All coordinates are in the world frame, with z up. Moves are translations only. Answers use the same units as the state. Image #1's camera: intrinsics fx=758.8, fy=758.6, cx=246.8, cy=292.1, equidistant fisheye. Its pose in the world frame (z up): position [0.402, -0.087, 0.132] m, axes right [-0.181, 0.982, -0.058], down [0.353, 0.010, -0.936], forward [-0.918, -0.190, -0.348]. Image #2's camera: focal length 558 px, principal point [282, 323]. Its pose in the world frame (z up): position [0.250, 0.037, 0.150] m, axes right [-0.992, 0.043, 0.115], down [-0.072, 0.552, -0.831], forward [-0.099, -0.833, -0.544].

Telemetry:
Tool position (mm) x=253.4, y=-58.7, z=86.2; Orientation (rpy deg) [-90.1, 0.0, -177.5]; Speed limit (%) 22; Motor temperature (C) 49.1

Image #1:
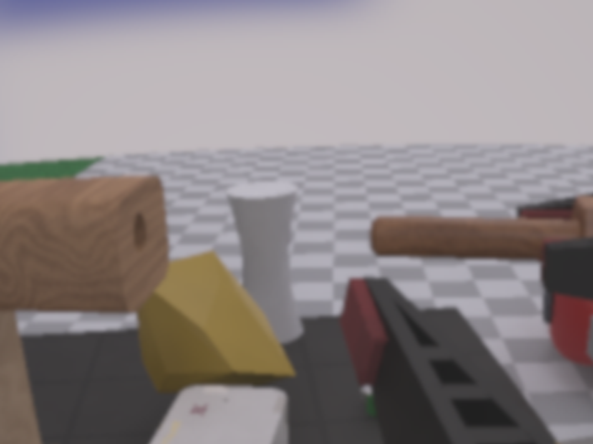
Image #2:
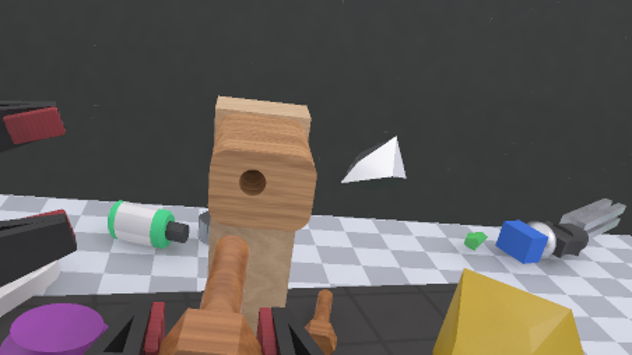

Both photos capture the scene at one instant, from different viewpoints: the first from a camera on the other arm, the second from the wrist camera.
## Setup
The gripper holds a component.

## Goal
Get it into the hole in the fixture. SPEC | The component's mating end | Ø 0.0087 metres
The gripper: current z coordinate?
86.2 mm
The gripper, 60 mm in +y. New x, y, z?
x=253.4, y=1.3, z=86.2
